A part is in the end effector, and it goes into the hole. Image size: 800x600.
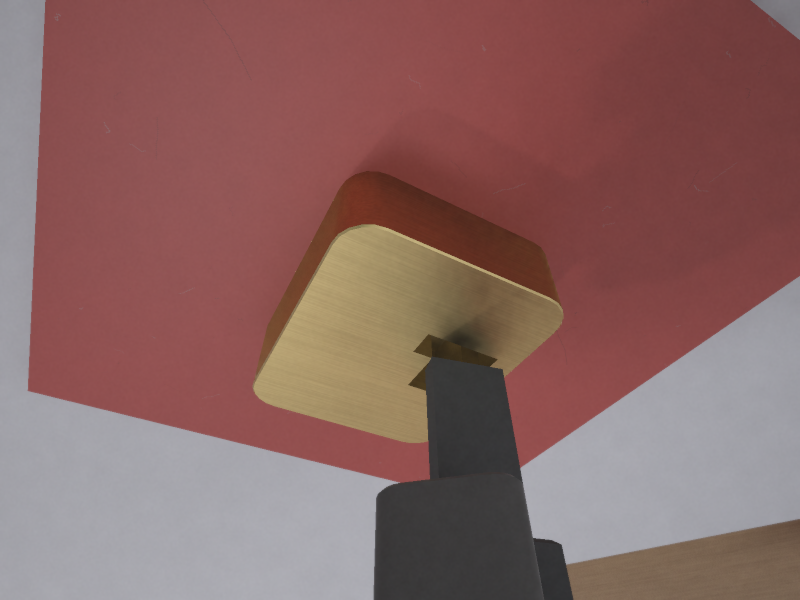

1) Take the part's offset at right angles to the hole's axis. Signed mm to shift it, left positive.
2.6 mm
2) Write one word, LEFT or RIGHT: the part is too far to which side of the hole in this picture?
RIGHT
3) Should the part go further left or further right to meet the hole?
left
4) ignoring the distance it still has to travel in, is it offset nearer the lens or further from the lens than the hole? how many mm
further from the lens, 2.0 mm
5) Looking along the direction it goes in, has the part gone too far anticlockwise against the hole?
Yes
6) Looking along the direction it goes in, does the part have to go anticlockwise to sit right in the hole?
No
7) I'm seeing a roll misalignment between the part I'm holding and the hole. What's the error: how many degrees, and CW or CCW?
13° CCW
